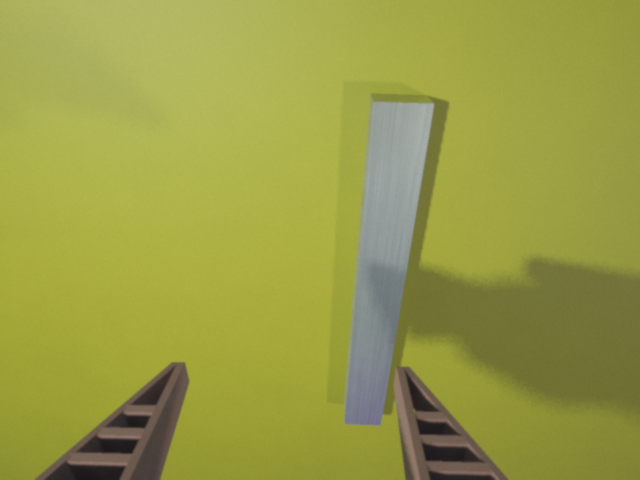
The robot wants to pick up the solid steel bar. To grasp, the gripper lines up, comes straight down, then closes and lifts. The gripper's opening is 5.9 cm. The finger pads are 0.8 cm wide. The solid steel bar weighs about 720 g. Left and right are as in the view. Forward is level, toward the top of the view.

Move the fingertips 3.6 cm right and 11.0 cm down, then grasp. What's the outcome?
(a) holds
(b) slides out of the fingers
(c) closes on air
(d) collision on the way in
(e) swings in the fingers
e

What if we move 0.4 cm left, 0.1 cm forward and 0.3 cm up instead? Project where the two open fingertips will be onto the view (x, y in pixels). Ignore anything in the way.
(168, 376) and (380, 380)

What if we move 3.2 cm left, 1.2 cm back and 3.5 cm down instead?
(135, 317) and (293, 320)

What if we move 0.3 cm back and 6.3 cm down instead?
(233, 256) and (374, 258)

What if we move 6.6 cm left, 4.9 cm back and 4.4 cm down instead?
(86, 363) and (219, 366)

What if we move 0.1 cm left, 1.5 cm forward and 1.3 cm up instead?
(156, 371) and (404, 376)

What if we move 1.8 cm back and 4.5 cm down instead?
(228, 313) and (375, 315)

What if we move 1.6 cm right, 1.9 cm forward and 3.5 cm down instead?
(255, 250) and (434, 253)
